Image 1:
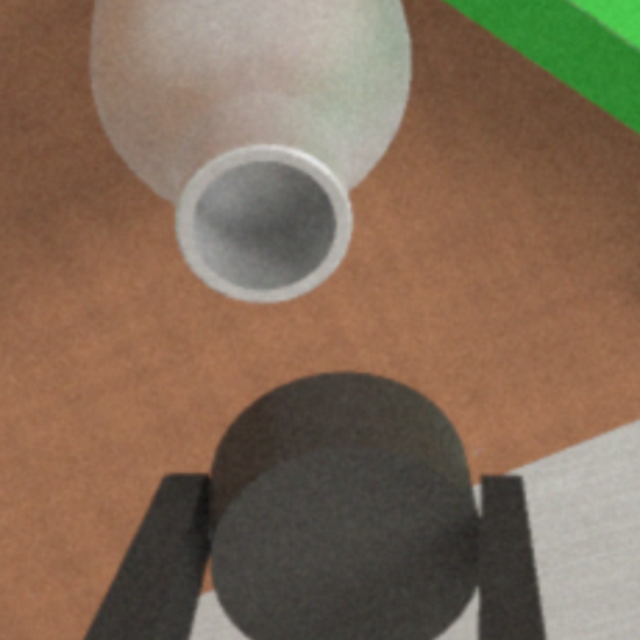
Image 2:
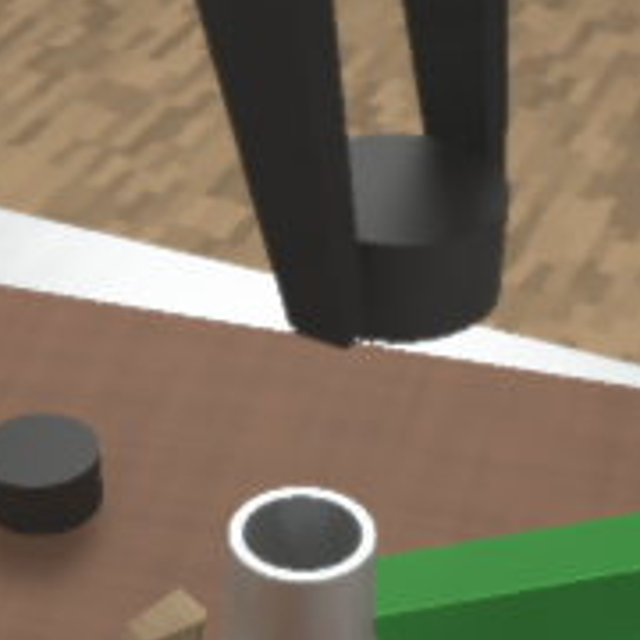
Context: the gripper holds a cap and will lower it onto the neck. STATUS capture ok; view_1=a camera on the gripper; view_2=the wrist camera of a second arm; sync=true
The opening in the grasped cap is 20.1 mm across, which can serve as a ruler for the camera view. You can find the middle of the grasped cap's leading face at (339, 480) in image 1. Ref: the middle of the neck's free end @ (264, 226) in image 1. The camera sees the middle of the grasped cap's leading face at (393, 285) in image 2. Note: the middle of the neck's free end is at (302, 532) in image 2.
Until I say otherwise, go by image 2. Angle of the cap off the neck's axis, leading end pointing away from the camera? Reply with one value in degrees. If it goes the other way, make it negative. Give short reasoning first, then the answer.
If it were straight, the cap would be seen about 58° from end-on
It's seen about 58° from end-on
Its rear end leans 58 - 58 = 0°
Final answer: 0
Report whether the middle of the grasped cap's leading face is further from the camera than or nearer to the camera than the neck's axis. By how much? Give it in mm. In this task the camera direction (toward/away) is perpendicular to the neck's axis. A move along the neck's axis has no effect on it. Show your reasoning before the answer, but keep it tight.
Image 2: leading end at (393, 285), neck at (302, 532)
Image 1: leading end at (339, 480), neck at (264, 226)
Let g be the gap along the axis, d the offset away from image 2's camera, and s the offset to the right in image 2
s ≈ 9.8 mm
In image 2 it looks 28.3 mm out along the axis: 0.77 g + 0.63 d - 0.02 s = 28.3
In image 1 it looks 24.2 mm out along the axis: 0.45 g - 0.49 d + 0.75 s = 24.2
Solving: g = 37.2 mm, d = -0.2 mm
Final answer: nearer, 0.2 mm
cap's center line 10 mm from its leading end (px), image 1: (346, 544)
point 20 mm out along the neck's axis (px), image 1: (271, 317)
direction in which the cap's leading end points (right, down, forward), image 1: [-0.07, -0.49, 0.87]
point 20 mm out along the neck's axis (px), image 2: (305, 404)
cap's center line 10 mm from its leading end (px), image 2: (398, 208)
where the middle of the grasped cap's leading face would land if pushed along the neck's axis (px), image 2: (379, 537)
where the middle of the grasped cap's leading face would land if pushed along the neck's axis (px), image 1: (315, 290)
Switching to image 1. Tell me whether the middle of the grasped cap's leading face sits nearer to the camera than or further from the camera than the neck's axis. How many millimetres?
further, 8.5 mm
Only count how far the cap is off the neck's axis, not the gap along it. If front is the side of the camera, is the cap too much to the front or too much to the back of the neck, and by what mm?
Too much to the back, 8.5 mm.
